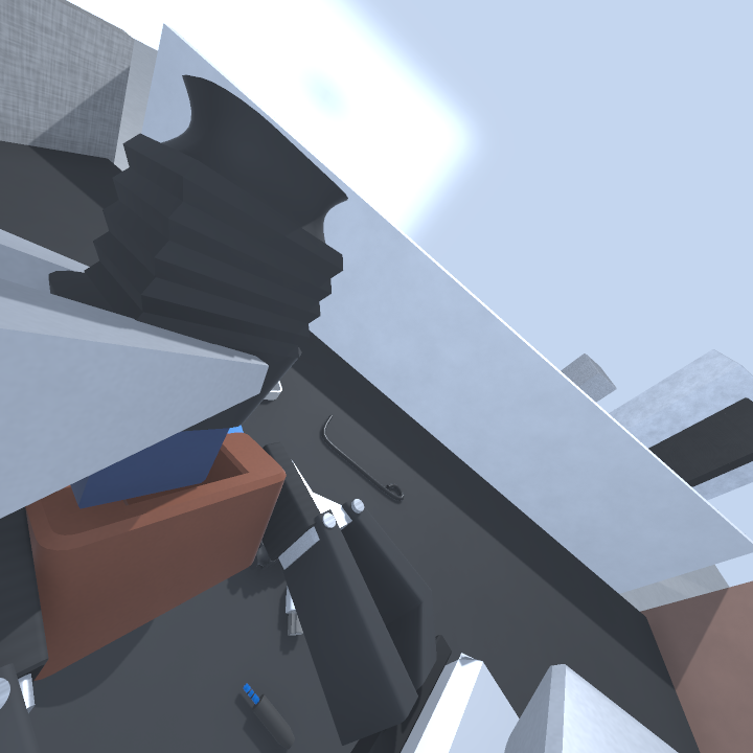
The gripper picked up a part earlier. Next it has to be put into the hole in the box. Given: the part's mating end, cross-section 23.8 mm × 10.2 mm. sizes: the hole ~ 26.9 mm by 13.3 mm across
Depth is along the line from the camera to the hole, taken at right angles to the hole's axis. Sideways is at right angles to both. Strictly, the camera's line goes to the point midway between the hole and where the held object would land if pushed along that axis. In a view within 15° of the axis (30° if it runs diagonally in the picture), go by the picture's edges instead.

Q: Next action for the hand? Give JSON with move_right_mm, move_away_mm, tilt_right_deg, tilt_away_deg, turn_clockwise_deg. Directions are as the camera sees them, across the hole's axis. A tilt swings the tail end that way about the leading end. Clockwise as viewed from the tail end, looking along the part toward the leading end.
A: {"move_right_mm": 7.8, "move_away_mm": 7.7, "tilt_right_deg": -6, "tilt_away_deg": 3, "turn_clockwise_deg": 0}
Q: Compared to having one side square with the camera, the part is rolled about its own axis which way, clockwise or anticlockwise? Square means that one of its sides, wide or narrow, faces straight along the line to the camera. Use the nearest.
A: Anticlockwise
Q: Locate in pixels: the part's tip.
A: [140, 478]
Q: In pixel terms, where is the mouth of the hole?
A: [182, 468]
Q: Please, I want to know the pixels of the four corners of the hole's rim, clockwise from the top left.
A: [108, 464], [219, 445], [244, 471], [129, 501]
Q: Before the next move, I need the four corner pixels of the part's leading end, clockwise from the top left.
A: [66, 473], [183, 457], [200, 483], [80, 508]
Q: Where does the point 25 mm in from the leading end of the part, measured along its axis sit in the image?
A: [180, 383]
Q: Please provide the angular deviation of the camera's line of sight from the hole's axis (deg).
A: 54 degrees
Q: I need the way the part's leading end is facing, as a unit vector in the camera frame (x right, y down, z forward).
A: [-0.48, 0.85, 0.22]
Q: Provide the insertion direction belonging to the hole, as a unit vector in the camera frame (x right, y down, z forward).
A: [-0.38, 0.90, 0.23]
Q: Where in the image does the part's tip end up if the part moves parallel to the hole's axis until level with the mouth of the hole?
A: [138, 486]
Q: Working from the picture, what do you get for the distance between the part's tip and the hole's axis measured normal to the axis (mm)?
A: 10.9 mm
